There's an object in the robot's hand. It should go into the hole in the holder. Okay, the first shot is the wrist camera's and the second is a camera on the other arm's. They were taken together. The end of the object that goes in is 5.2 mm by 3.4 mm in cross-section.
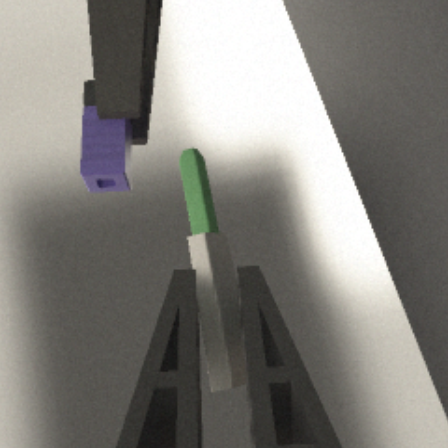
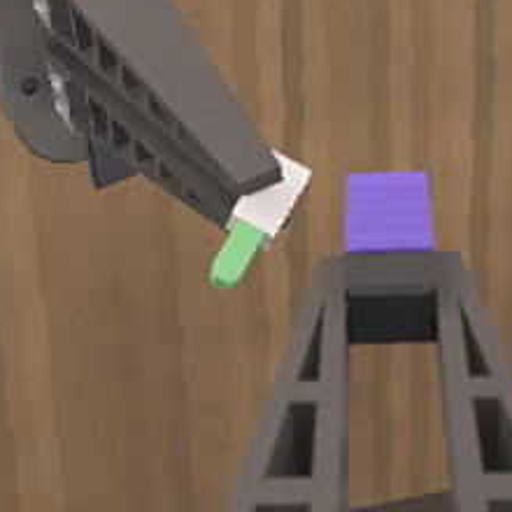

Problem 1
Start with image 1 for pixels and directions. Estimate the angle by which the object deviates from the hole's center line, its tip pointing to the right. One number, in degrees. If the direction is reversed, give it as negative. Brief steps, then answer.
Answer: Tip at (190, 149)
30 mm back along its center line: (223, 320)
If it were straight, that would be at (198, 320)
The difference has a component of 27.6 px to the right
At about 5.98 px/mm, that's 27.6 / 5.98 = 4.6 mm
Its tail end leans asin(4.6 / 30) = 9° that way, so its tip points to the left
Final answer: -9

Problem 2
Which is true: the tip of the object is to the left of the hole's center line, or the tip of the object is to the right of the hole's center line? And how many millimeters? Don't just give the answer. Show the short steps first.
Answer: Tip at (190, 149), hole at (106, 183)
Gap along the axis ≈ 5.2 mm
Pushed straight in, it lands at (189, 124)
Its miss has a component of 83.1 px to the right
Scale that way ≈ 4.83 px/mm
Offset = 83.1 / 4.83 = 17.2 mm
Final answer: right, 17.2 mm

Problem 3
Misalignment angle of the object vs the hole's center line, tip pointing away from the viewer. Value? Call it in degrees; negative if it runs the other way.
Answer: -10

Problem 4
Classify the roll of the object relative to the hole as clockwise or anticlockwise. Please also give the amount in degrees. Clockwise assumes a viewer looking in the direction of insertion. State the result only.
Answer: anticlockwise, 28 degrees

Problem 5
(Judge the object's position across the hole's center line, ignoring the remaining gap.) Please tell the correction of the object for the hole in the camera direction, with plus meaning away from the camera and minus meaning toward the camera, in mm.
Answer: +30.3 mm

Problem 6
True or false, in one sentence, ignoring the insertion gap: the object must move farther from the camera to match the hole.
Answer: True, it must move farther from the camera.
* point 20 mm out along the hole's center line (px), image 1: (104, 274)
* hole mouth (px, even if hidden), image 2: (387, 198)
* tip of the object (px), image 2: (219, 284)
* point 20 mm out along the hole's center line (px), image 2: (384, 124)
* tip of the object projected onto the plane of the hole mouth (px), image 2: (215, 307)

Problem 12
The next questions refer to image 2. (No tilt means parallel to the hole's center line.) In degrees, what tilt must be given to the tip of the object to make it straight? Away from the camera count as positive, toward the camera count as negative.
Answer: +6°

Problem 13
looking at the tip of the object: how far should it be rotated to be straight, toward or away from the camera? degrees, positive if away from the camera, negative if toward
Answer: +6°
